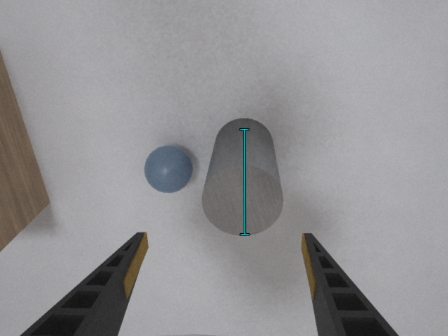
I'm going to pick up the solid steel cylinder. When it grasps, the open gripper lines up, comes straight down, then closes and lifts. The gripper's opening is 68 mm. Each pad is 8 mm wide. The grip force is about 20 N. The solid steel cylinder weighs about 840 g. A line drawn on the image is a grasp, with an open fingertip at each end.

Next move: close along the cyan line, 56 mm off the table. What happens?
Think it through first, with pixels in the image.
Open fingertips: [244, 129] and [244, 234]
Way in: clear.
The fingers overlap it by 22 mm from their tips.
Width at the pads: 42 mm
Once gripped, the pads press on it head-on.
Weight: about 840 g
Center of mass: [243, 169], 1 mm horizontally from the middle of where it's gripped
The pads can hold that.
Answer: It's held firmly, and lifts cleanly.
